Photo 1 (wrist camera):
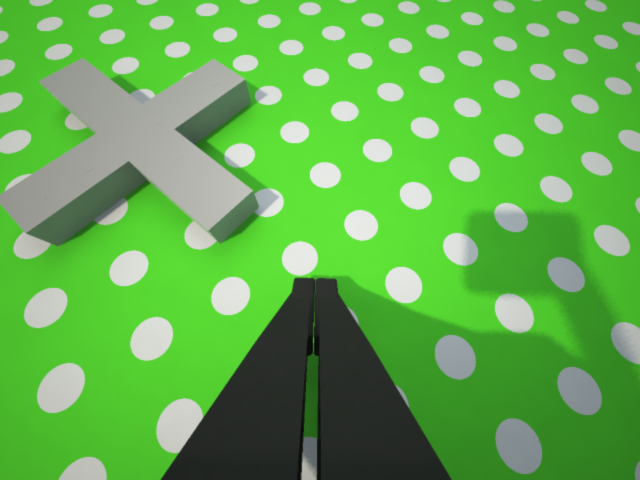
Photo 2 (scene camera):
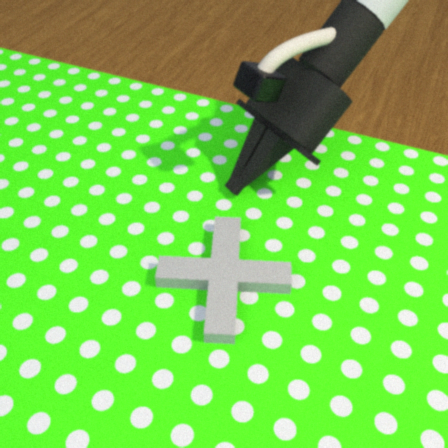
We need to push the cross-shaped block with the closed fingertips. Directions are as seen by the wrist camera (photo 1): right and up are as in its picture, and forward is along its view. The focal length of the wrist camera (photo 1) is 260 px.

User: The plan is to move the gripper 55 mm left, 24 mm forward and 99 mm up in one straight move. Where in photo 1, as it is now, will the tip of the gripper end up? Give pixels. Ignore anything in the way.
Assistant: (200, 69)

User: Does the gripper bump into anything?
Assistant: Yes.
